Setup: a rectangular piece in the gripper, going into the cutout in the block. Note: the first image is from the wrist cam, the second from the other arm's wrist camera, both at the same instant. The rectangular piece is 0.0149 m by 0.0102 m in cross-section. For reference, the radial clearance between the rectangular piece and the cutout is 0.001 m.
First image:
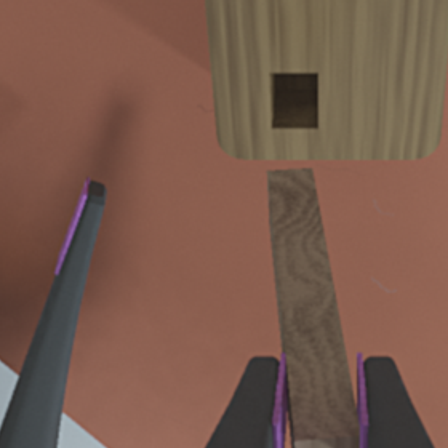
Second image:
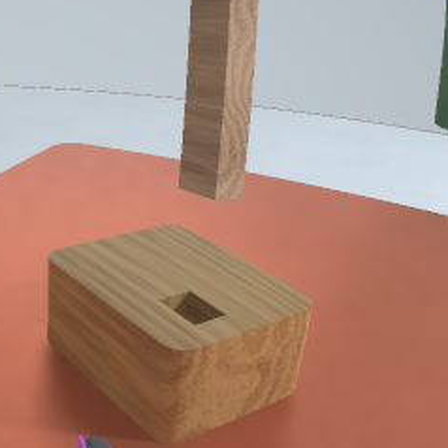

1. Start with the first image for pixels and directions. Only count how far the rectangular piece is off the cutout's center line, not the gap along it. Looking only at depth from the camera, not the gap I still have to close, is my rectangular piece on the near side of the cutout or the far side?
It's on the far side.
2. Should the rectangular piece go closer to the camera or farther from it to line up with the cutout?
Closer
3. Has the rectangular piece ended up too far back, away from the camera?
Yes
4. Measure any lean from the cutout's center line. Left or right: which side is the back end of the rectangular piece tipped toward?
Right
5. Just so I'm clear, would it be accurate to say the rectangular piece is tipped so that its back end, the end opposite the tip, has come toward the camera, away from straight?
Yes
